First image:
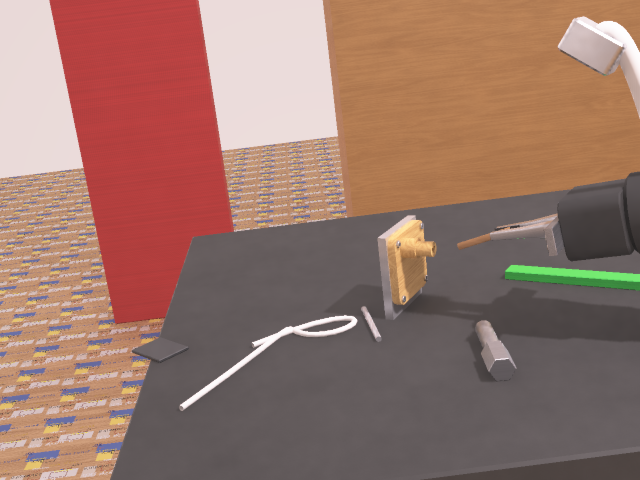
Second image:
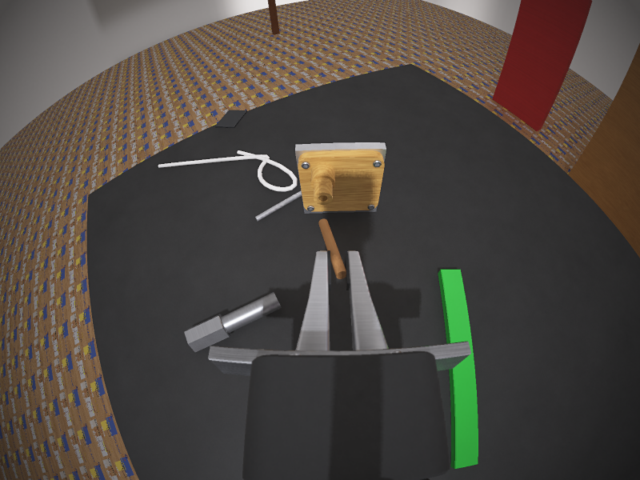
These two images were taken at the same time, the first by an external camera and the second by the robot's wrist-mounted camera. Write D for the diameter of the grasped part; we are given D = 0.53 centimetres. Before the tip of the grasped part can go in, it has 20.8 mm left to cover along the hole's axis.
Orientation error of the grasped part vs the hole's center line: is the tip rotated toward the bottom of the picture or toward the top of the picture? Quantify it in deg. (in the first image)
down, 20°
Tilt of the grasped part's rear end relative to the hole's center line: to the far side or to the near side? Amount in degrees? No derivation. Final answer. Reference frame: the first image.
far side, 6°
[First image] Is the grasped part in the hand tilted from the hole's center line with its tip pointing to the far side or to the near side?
near side
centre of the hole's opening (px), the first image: [433, 249]
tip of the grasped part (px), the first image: [458, 246]
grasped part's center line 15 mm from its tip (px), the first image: [476, 240]
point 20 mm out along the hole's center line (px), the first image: [457, 250]
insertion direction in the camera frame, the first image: [-0.87, -0.04, 0.49]
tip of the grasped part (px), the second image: [323, 222]
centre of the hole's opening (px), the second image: [323, 198]
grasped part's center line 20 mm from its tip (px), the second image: [331, 244]
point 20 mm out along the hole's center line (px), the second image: [323, 224]
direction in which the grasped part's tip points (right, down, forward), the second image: [-0.20, -0.63, 0.75]
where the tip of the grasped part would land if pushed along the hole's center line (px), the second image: [322, 195]
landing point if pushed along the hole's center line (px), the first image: [433, 245]
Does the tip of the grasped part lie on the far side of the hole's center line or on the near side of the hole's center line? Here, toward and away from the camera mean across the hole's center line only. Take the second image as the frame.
near side
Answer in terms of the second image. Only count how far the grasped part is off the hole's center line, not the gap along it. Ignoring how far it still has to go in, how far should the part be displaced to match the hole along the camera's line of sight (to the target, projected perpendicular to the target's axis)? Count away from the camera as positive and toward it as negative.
+3 mm
